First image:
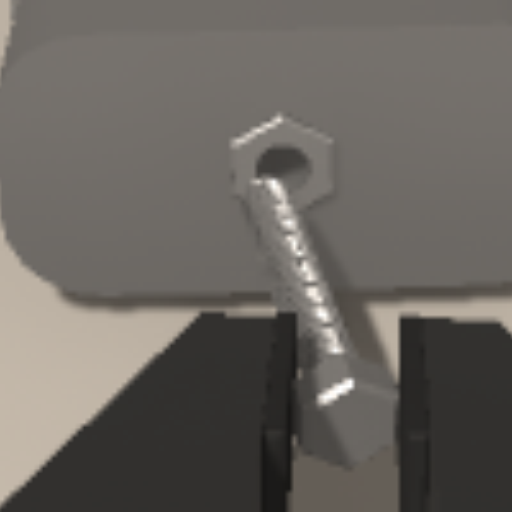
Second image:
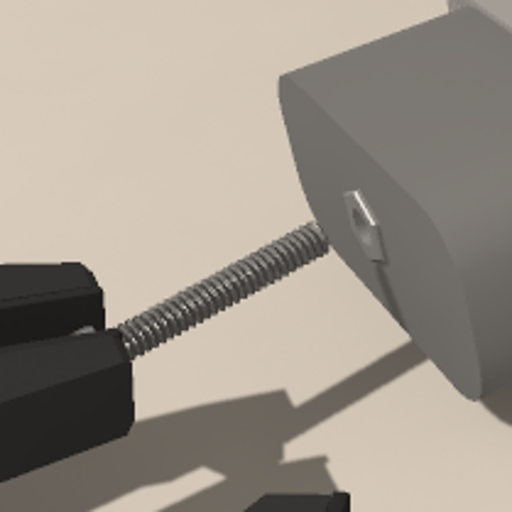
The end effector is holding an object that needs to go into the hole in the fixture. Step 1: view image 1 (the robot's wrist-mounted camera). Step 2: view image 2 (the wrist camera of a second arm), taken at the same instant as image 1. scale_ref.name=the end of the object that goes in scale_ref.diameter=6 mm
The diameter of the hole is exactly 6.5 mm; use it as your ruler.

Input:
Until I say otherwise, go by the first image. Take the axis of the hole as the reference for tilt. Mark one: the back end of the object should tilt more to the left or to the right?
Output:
left
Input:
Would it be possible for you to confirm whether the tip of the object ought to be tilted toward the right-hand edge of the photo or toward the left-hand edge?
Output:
It ought to be tilted toward the right-hand edge.
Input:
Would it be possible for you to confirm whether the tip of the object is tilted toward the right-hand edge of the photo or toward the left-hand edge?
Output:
It is tilted toward the left-hand edge.
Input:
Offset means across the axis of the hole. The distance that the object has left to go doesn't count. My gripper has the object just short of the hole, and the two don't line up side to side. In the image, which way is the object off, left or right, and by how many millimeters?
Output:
Left, 2.2 mm
